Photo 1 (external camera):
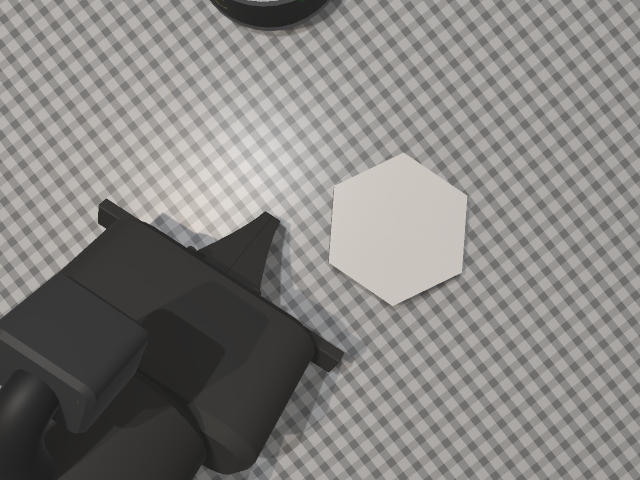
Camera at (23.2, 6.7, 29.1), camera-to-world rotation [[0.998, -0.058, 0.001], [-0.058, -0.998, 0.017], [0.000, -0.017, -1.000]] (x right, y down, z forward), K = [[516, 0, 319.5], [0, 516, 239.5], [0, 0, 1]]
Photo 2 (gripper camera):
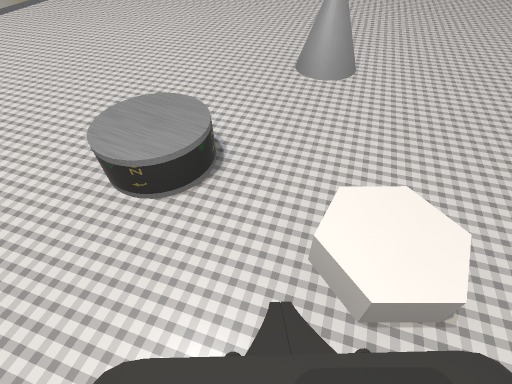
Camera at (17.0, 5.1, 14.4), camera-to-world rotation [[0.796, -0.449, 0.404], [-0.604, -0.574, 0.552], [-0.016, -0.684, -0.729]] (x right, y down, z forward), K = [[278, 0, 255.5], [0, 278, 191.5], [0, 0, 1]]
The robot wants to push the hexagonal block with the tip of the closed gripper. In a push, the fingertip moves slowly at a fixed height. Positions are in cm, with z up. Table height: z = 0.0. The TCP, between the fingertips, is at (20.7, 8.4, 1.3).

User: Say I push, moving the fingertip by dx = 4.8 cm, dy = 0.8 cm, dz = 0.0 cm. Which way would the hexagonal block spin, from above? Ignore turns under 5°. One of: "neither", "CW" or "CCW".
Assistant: CW
